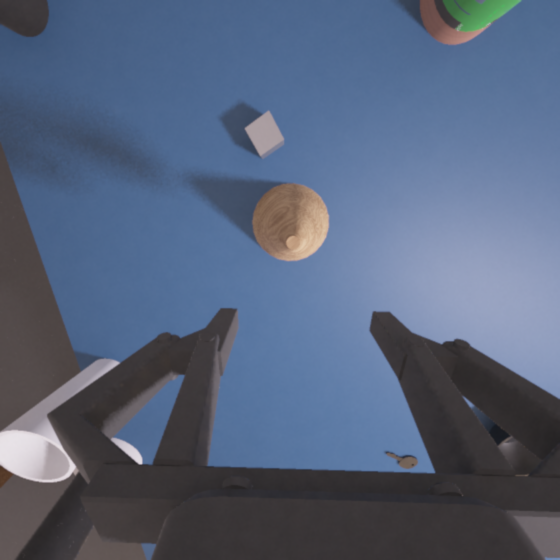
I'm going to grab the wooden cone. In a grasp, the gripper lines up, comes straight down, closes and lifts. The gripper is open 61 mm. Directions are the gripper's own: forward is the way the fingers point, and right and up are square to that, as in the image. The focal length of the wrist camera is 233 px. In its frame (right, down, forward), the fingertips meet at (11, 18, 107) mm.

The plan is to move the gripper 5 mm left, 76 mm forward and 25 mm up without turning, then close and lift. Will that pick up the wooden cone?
Yes

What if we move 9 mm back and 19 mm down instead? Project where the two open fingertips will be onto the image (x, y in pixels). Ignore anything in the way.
(236, 364) and (371, 367)

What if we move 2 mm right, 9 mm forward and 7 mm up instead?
(244, 296) and (370, 299)

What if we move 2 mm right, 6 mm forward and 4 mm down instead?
(245, 318) and (370, 321)

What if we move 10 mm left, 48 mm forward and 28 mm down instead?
(238, 317) and (326, 319)

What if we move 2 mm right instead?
(242, 318) and (375, 321)

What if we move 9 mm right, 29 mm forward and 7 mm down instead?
(263, 303) and (368, 305)

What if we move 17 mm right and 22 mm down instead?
(274, 357) and (398, 360)
